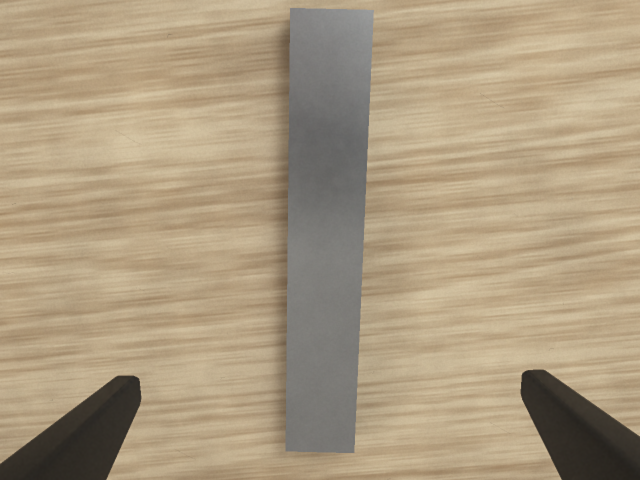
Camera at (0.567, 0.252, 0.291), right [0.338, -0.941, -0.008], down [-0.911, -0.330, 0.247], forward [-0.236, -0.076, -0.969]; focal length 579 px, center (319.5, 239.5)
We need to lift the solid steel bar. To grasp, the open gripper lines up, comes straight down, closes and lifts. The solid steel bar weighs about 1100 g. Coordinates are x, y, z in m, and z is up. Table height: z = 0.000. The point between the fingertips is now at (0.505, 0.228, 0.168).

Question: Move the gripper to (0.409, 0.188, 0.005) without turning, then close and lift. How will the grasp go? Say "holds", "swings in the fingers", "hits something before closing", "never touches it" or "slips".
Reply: swings in the fingers

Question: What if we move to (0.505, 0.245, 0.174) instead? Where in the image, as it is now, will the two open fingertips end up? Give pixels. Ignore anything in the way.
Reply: (56, 377) and (456, 371)

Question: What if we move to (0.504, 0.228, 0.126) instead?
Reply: (182, 322) and (474, 318)

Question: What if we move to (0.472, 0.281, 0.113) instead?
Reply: (10, 339) and (277, 335)

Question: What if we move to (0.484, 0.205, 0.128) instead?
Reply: (233, 402) and (517, 398)

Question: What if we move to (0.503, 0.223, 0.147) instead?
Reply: (178, 361) and (507, 356)

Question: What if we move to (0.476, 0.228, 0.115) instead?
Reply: (166, 382) and (433, 378)
